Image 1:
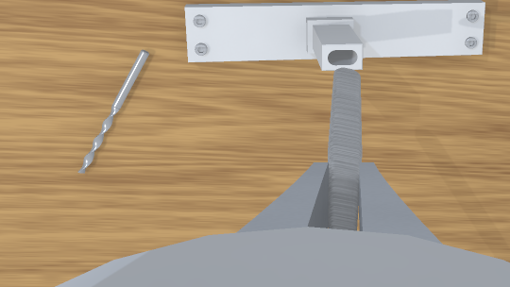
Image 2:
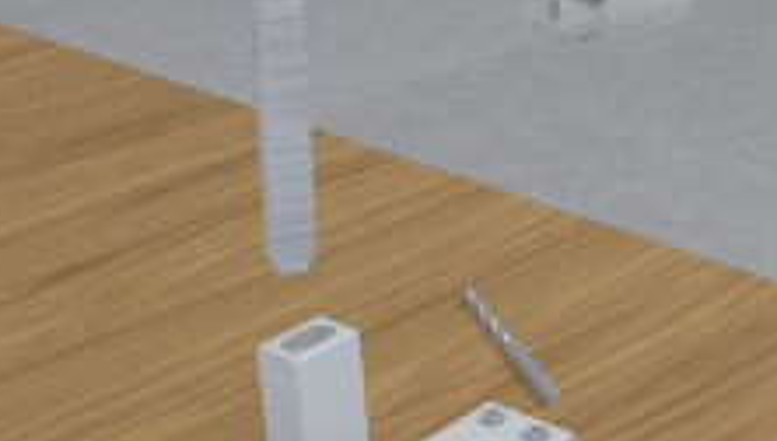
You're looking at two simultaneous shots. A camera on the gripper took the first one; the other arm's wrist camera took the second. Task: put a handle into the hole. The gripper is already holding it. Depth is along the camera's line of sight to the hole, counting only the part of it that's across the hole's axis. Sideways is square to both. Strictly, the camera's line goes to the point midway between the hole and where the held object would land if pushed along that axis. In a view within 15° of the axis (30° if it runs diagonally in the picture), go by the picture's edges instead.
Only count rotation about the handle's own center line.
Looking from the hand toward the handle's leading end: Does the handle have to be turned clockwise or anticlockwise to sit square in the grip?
anticlockwise
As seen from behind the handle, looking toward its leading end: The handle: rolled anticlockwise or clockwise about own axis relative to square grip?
clockwise
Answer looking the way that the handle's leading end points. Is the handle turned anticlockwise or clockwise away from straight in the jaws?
clockwise
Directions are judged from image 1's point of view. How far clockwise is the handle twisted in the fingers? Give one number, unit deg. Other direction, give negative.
12.5
